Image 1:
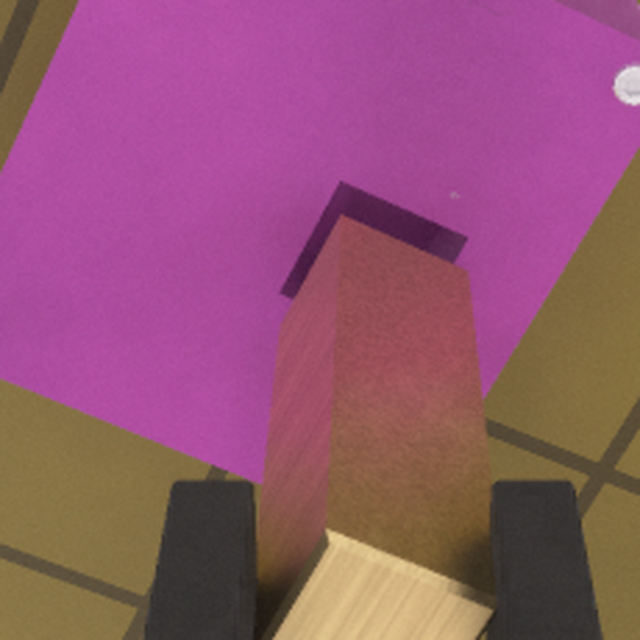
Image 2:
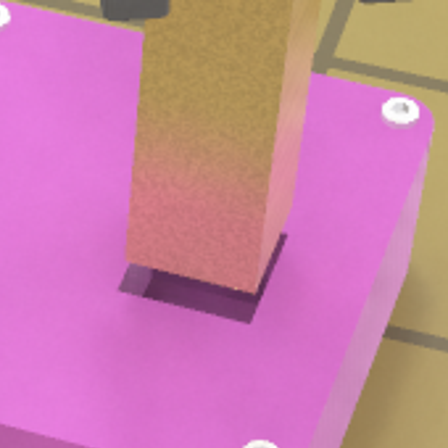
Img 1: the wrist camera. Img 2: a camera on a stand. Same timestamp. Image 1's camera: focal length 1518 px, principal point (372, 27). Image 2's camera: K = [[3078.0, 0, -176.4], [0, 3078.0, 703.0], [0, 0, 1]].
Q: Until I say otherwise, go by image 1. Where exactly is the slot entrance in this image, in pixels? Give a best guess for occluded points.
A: (373, 265)
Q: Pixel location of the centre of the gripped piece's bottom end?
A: (373, 295)
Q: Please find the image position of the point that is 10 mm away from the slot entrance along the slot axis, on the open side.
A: (373, 303)
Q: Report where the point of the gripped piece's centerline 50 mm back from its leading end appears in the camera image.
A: (372, 540)
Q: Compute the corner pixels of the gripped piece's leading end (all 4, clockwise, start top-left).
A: (343, 219), (459, 270), (401, 368), (288, 320)
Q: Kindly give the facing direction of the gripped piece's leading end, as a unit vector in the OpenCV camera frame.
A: [0.00, -0.36, 0.93]
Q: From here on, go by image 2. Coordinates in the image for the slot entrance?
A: (203, 262)
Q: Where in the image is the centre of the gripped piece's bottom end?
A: (208, 237)
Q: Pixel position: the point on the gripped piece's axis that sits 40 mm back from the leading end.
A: (233, 16)
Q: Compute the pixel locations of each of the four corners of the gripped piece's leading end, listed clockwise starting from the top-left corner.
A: (168, 184), (284, 212), (250, 292), (131, 262)
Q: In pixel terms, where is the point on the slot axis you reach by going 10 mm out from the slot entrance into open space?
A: (209, 211)
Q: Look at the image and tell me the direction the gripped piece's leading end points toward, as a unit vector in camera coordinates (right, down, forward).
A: [0.01, 0.62, 0.78]
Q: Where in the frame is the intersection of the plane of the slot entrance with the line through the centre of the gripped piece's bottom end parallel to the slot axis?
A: (205, 267)
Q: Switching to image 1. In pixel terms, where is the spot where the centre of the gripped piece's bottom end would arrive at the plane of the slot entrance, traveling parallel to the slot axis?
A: (373, 273)
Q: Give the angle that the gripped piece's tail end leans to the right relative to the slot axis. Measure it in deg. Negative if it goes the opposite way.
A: 0
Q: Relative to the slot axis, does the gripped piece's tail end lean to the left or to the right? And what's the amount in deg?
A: 0°
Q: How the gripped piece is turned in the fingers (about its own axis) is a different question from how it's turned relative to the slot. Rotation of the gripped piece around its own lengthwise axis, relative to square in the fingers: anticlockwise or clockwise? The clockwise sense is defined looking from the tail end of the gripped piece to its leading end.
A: clockwise
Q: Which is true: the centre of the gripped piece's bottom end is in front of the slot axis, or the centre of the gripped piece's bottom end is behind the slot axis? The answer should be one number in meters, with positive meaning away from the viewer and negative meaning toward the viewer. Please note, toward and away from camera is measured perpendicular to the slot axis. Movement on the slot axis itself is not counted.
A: 0.0012
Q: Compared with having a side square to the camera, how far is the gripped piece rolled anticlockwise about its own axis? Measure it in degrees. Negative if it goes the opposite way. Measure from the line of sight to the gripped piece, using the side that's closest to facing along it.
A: -26
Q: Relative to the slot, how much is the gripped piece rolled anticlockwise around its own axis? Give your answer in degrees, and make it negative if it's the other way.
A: 0
